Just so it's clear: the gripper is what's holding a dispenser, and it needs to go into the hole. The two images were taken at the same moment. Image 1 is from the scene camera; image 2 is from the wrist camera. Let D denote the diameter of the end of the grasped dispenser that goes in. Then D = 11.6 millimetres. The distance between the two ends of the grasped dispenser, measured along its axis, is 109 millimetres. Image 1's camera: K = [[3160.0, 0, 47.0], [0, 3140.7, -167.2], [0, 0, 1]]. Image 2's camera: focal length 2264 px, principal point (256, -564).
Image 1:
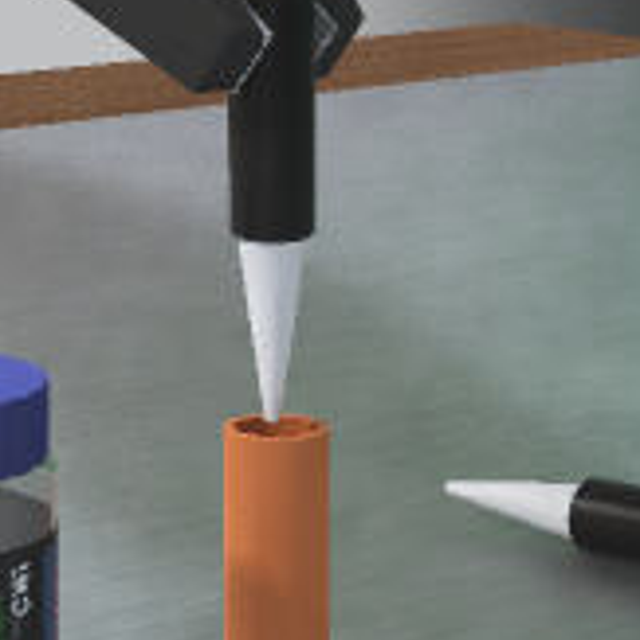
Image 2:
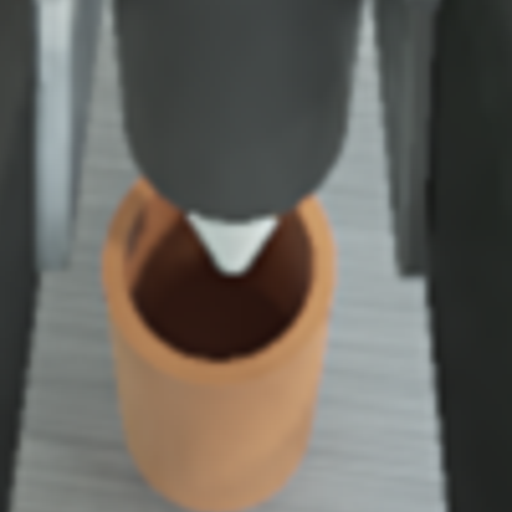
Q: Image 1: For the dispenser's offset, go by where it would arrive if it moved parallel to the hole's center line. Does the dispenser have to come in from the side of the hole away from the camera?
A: No

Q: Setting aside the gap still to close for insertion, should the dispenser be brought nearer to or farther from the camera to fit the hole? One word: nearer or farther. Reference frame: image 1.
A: farther

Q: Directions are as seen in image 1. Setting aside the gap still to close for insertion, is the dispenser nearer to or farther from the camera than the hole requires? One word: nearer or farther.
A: nearer

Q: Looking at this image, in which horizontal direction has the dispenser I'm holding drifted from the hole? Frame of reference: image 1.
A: To the left.

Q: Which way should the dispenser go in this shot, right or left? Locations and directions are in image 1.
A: It should go right.

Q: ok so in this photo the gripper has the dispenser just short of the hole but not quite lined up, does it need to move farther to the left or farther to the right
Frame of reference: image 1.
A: farther to the right
